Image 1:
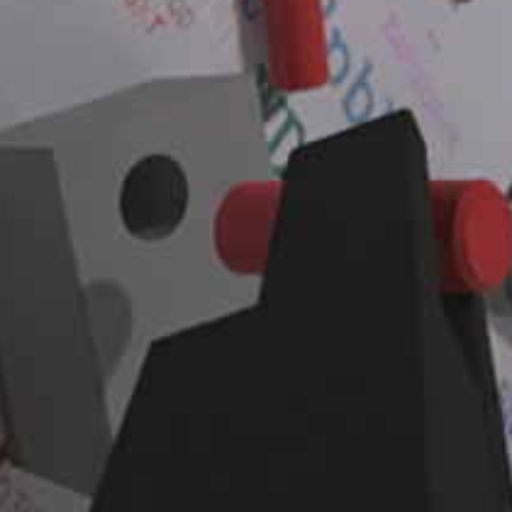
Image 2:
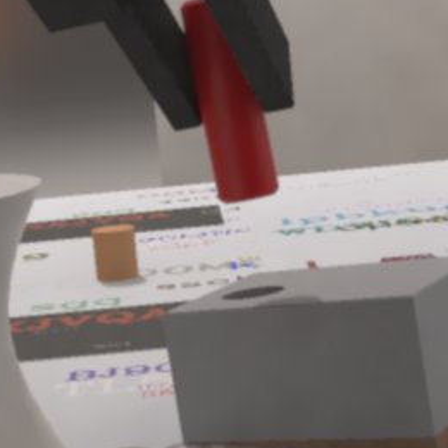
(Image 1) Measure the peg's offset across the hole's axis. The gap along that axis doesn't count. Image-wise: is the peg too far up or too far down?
Too far down
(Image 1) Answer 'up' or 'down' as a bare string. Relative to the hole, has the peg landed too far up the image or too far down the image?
down
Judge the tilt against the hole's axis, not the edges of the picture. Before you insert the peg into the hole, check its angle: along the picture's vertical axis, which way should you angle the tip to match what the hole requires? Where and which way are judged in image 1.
Up
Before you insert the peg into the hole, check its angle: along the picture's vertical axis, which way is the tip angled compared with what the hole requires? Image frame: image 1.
Down
